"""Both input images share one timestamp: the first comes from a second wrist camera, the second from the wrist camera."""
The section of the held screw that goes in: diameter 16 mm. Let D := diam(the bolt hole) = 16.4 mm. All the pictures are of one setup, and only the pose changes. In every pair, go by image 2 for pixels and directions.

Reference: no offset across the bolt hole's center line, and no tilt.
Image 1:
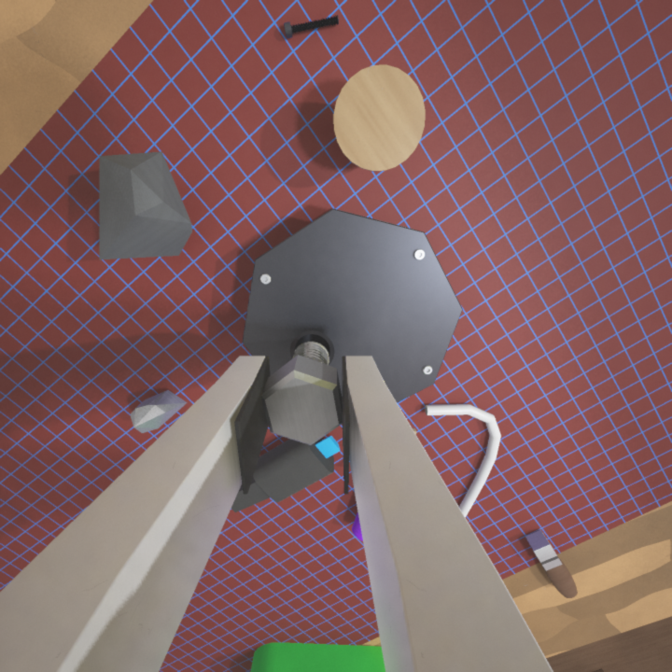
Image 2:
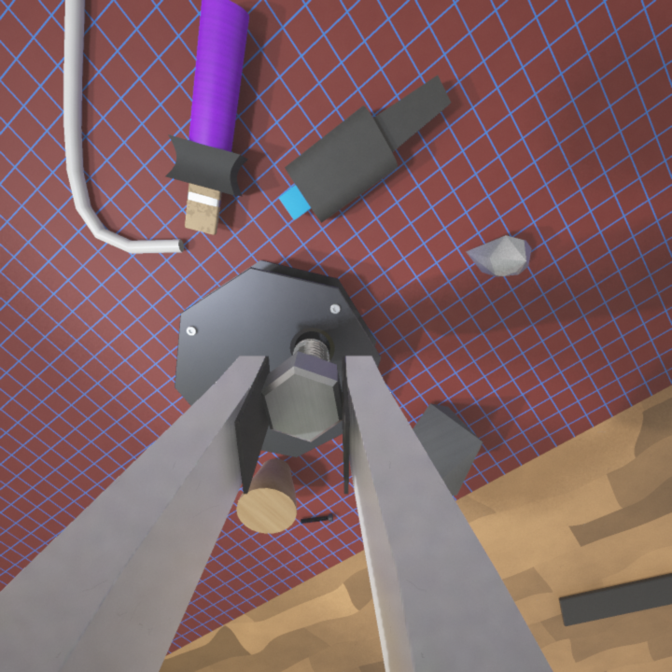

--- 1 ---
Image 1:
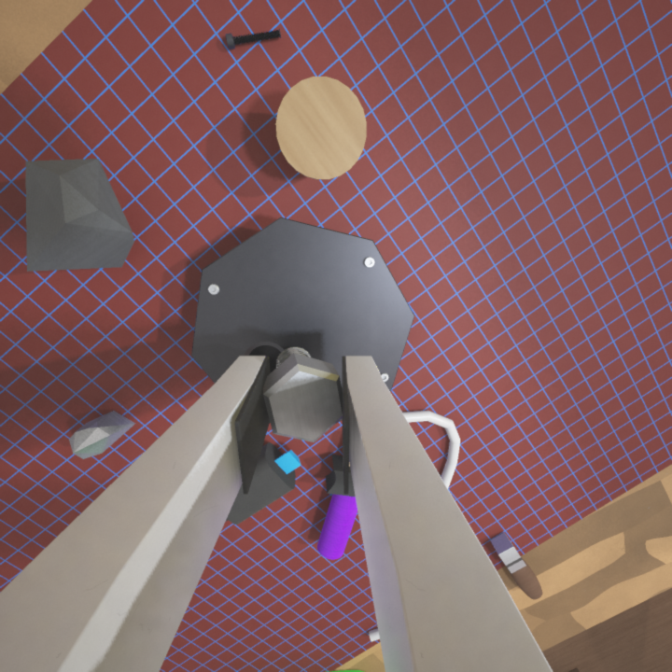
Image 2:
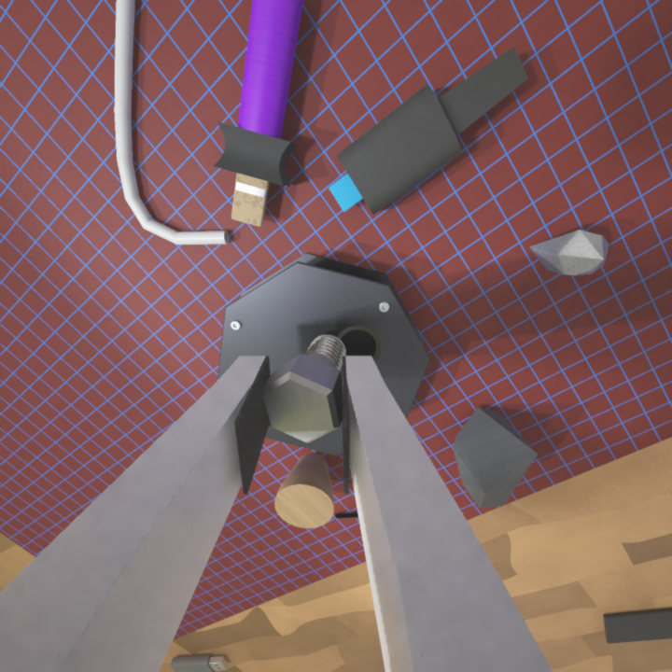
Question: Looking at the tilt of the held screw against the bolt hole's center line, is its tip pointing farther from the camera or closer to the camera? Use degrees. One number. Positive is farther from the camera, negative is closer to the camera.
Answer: -4

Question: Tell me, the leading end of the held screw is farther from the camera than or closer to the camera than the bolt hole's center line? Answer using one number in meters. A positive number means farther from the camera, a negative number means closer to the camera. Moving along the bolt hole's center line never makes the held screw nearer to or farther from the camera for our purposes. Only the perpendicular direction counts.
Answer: 0.0022

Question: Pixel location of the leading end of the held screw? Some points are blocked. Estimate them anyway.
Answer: (328, 350)

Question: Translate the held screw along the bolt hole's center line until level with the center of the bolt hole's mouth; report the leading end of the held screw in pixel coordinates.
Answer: (329, 347)

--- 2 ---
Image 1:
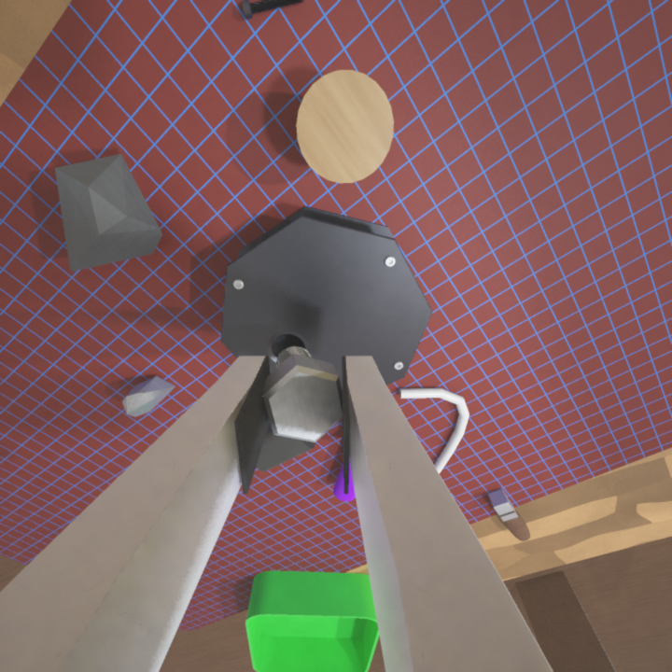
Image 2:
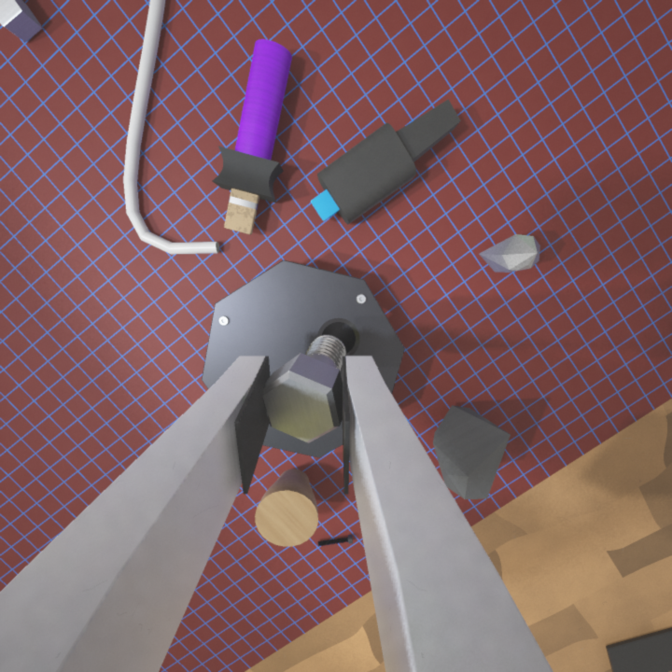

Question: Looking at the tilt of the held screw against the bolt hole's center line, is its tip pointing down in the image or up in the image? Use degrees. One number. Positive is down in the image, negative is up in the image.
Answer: -15

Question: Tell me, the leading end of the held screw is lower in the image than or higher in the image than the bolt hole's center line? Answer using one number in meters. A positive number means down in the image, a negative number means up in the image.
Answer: 0.0023

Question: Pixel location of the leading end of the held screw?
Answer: (328, 350)

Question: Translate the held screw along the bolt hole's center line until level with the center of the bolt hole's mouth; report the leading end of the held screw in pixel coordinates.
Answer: (329, 344)
